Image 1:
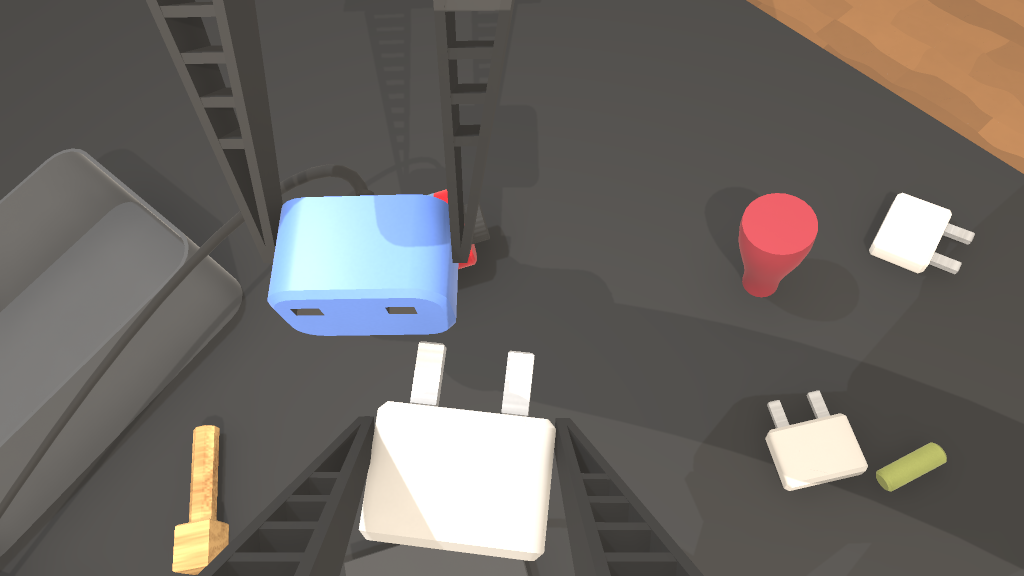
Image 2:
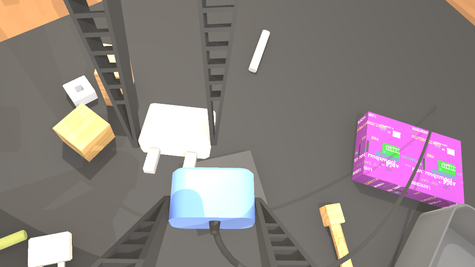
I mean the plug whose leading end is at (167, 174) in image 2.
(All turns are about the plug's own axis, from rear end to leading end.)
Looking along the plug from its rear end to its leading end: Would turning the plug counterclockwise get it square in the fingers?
no

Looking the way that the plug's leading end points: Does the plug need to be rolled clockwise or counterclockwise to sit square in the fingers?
clockwise

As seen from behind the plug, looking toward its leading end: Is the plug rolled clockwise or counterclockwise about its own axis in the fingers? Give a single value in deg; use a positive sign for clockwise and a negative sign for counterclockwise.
-5

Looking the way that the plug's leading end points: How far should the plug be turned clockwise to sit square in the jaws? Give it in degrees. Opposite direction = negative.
5
